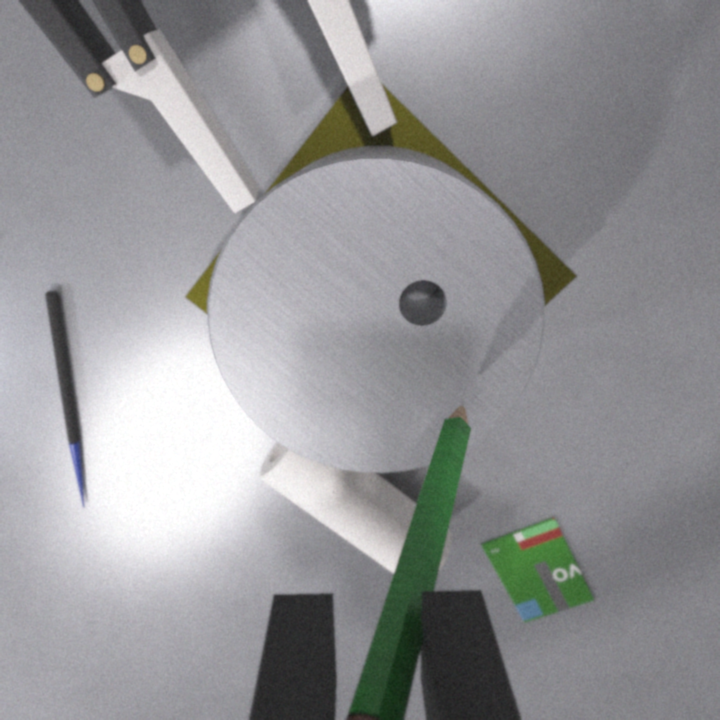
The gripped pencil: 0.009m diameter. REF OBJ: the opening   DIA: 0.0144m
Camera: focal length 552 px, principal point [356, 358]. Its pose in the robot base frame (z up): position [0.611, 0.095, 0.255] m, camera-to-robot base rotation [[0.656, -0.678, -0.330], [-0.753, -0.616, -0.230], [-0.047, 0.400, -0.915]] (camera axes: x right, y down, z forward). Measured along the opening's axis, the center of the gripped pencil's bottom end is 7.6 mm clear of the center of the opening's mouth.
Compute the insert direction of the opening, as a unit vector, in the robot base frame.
[0.00, 0.00, -1.00]
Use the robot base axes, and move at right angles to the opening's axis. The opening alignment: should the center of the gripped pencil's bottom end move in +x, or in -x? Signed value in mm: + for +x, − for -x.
13.7
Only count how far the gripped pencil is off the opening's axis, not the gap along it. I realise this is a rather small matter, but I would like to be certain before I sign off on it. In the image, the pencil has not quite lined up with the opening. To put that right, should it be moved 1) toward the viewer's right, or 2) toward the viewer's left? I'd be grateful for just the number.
2
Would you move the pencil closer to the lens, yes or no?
Yes
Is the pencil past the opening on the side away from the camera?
Yes
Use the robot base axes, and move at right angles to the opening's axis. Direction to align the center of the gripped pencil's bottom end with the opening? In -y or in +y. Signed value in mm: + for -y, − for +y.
-29.5
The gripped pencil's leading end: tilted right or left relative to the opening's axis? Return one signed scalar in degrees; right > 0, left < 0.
14
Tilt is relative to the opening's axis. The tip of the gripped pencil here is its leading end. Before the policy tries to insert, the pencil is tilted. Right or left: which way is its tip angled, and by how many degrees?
Right, 14 degrees
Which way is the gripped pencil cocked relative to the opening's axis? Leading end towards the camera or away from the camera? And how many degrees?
5° away
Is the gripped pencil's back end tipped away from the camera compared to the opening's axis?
No
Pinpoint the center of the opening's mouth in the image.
[422, 303]
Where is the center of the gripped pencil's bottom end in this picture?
[462, 403]
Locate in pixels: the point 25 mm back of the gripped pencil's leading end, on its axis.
[451, 445]
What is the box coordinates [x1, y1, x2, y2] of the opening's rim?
[398, 280, 446, 325]
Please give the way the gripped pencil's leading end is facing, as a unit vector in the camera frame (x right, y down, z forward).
[0.29, -0.37, 0.88]
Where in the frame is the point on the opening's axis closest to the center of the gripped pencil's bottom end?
[424, 311]
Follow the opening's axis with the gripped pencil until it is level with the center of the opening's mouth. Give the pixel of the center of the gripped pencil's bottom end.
[459, 392]
